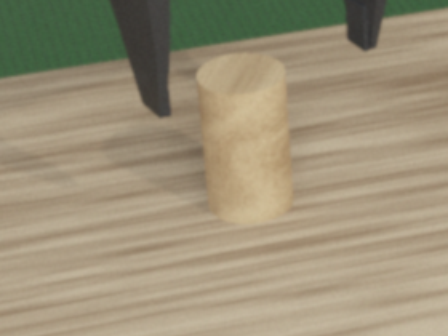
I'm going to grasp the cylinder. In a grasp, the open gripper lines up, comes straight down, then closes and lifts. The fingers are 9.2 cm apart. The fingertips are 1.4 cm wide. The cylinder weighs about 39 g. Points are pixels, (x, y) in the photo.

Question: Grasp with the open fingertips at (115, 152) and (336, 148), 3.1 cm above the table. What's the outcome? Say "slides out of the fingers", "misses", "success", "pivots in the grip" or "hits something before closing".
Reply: success
